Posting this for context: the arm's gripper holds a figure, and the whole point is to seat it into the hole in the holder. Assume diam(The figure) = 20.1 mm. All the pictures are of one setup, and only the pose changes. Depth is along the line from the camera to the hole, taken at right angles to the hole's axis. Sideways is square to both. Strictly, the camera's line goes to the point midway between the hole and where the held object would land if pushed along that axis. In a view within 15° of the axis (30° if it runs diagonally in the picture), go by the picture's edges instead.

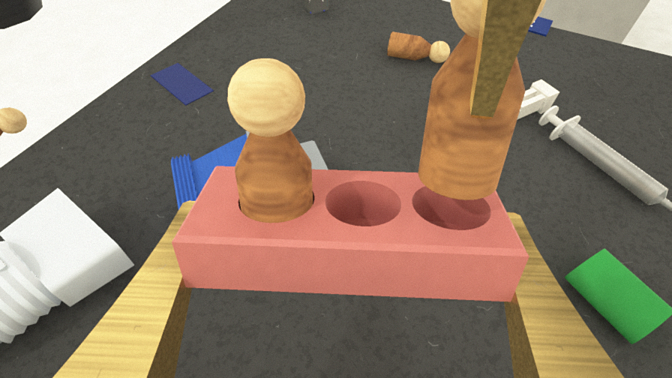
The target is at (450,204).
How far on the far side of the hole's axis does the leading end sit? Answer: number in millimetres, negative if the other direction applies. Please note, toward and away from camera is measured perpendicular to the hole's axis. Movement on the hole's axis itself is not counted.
0
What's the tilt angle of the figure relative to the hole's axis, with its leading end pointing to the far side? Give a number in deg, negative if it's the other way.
0.0
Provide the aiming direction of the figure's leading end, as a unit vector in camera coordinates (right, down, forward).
[-0.01, 0.82, 0.57]

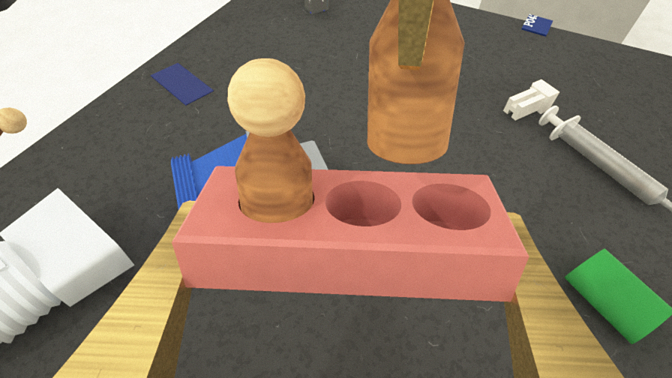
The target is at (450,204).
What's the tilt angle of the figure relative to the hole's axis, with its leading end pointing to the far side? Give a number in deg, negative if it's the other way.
1.5
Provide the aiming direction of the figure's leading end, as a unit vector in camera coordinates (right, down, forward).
[0.03, 0.81, 0.58]

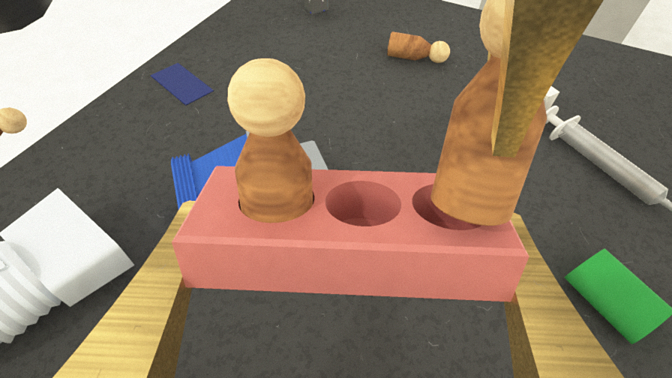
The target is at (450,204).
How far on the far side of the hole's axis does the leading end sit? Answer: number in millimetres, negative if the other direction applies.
-5
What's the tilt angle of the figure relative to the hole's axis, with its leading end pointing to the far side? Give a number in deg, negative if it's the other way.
-11.0
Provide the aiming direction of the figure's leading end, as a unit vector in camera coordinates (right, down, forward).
[-0.12, 0.90, 0.43]

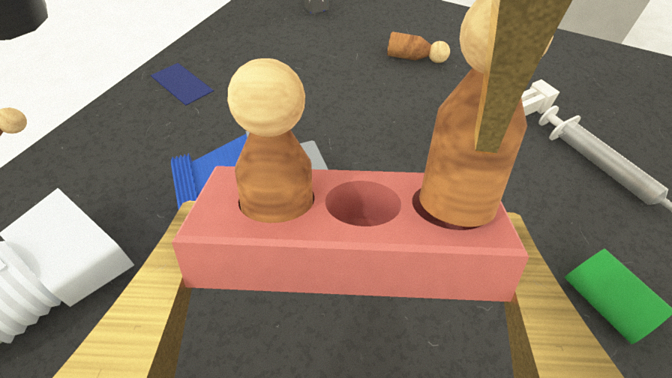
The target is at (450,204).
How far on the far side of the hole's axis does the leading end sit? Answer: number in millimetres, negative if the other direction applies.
-1
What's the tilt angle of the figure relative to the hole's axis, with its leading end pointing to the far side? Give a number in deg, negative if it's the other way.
-2.6
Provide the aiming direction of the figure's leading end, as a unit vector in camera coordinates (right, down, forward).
[-0.06, 0.84, 0.55]

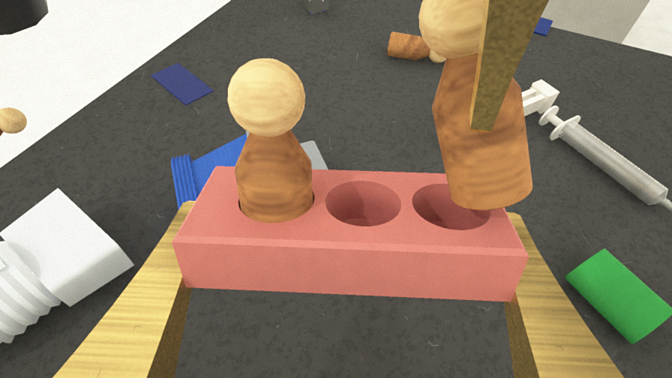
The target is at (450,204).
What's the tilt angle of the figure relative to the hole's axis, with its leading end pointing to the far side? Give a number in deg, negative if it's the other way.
-2.8
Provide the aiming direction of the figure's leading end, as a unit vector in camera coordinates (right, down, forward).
[0.30, 0.87, 0.38]

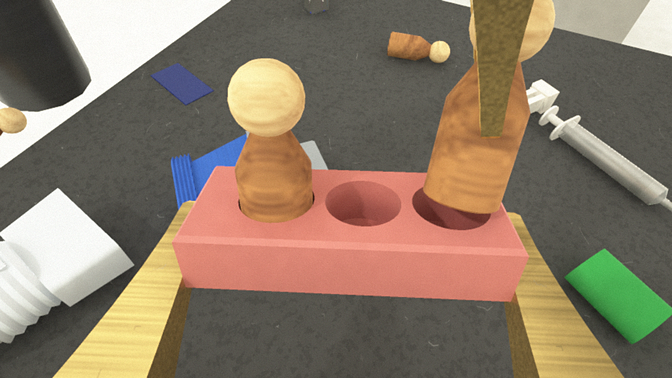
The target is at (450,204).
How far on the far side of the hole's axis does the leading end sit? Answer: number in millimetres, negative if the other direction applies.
-1
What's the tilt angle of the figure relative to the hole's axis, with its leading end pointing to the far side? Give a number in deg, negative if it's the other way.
-17.3
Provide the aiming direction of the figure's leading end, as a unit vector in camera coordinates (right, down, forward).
[-0.16, 0.93, 0.33]

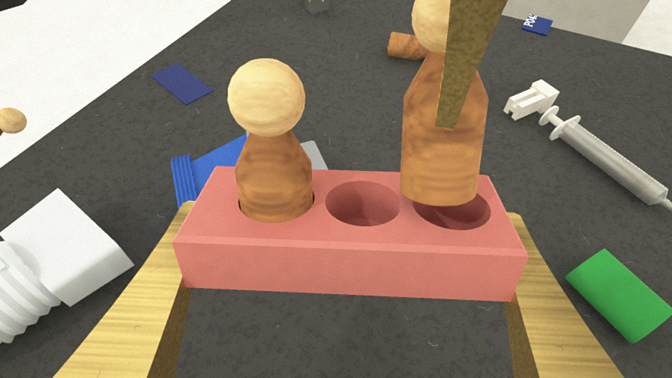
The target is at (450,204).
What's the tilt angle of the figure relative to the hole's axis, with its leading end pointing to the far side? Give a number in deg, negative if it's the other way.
-9.8
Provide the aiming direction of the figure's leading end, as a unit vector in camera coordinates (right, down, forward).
[0.03, 0.91, 0.40]

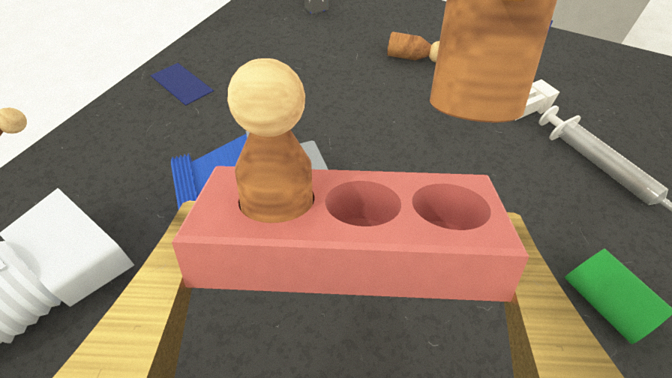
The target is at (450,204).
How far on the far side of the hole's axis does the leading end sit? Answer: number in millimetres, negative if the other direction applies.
-4
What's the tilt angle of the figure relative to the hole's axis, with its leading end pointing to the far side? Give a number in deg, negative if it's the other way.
-5.2
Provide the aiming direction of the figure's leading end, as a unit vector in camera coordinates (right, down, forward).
[-0.04, 0.87, 0.50]
